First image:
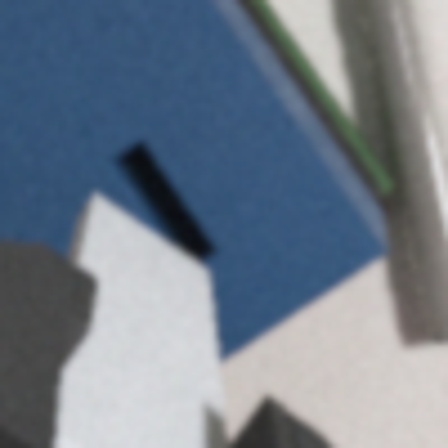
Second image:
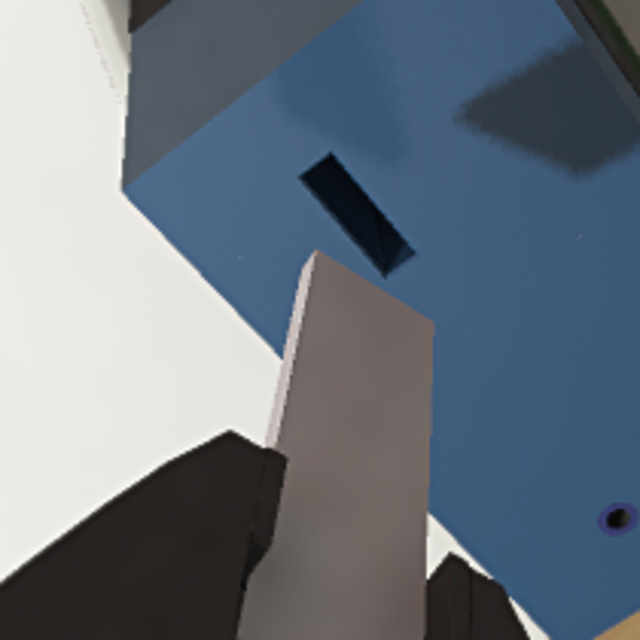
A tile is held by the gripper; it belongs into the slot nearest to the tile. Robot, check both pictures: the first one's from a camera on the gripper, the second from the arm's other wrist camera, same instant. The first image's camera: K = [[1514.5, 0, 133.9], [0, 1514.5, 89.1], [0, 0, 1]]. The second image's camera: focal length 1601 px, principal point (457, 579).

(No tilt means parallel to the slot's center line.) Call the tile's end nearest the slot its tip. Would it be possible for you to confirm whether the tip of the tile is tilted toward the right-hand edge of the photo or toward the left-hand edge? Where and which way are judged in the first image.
It is tilted toward the left-hand edge.
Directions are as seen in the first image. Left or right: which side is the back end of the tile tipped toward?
Right
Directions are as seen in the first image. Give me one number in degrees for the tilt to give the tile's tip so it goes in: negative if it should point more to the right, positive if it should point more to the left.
-7.4°
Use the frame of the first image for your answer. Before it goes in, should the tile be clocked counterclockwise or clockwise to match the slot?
clockwise
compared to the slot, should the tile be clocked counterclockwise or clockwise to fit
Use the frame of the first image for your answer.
clockwise
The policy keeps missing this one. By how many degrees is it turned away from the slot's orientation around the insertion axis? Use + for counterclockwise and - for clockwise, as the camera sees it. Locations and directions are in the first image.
20.0°
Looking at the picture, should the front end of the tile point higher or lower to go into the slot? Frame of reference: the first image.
lower
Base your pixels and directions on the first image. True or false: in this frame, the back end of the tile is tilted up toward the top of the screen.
False
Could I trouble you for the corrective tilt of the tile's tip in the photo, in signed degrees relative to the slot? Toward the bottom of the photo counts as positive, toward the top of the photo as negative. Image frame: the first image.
+6.3°
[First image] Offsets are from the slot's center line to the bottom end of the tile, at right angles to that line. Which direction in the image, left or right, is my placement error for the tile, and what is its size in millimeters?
Right, 1.1 mm
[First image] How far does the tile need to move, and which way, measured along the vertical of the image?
2.2 mm toward the top
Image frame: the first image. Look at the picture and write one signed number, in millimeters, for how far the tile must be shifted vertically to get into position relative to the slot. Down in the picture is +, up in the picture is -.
-2.2 mm
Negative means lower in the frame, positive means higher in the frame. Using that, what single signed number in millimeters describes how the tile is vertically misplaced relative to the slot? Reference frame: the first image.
-2.2 mm
